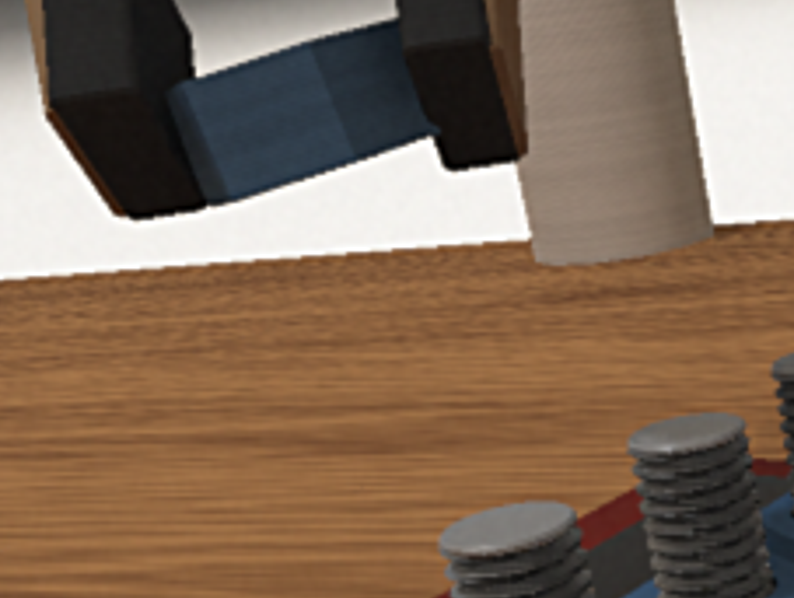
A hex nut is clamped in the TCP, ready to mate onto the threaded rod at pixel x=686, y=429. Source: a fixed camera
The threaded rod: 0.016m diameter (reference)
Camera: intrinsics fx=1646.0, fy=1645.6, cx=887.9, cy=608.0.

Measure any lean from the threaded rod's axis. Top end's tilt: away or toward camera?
away

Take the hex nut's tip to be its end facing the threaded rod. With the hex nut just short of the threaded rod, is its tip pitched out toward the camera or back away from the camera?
Out toward the camera

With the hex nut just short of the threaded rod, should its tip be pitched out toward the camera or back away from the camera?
Back away from the camera

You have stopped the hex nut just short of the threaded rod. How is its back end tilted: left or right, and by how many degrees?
Left, 9.0°

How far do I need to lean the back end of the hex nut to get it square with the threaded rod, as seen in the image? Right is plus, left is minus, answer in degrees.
9.0°

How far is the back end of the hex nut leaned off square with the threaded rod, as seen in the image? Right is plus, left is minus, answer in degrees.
-9.0°

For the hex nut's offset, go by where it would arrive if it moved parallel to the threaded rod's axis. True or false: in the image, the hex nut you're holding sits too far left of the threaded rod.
True

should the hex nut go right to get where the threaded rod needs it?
yes
